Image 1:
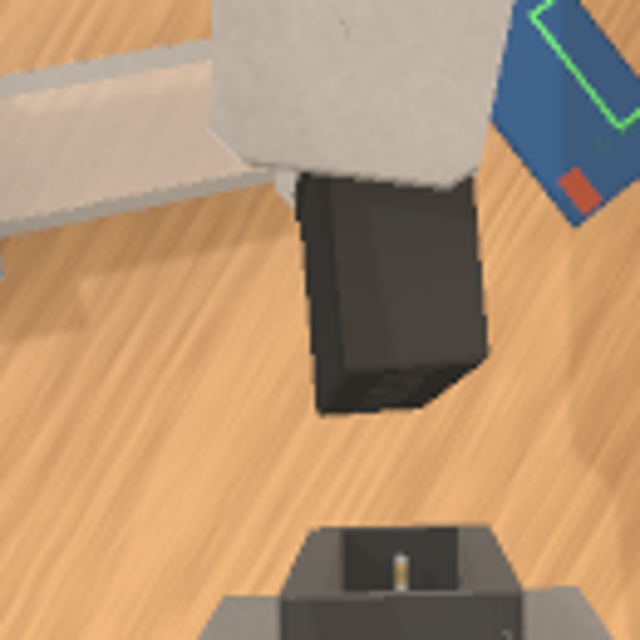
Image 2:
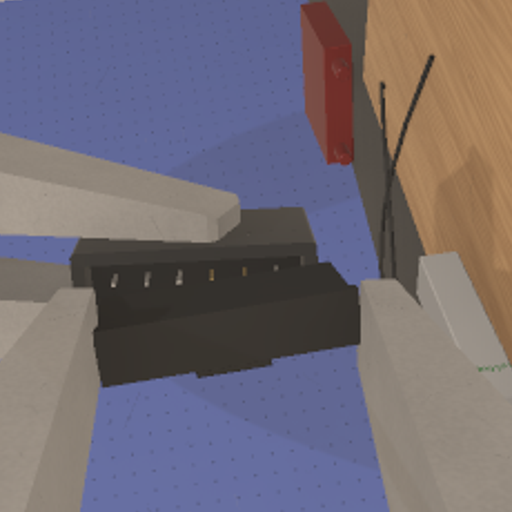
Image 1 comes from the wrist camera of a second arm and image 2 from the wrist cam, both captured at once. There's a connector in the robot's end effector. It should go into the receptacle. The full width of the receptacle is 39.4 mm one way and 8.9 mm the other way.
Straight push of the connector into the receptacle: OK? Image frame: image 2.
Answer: Not yet. Tilt the connector's back end 5° left and 4° away from the camera, pivoting on its leading end. Turn it 5° clockwise, as seen from its back end. Shift the connector 4 mm left and 1 mm away from the camera. Then guide it straight in.
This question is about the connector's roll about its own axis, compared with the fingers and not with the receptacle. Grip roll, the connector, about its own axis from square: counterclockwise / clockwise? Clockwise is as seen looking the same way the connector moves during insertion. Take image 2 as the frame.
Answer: counterclockwise
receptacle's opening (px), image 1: (400, 555)
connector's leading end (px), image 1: (391, 393)
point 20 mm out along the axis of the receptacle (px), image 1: (392, 251)
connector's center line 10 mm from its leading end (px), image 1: (378, 247)
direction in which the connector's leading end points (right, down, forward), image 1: [0.09, 1.00, -0.02]
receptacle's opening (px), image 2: (195, 284)
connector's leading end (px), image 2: (219, 303)
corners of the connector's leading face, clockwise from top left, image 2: (100, 298), (329, 260), (334, 308), (109, 345)
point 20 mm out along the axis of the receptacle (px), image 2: (192, 327)
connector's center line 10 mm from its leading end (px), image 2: (225, 322)
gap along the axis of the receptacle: 11 mm
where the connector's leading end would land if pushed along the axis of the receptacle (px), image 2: (218, 281)
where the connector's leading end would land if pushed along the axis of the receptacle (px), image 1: (395, 549)
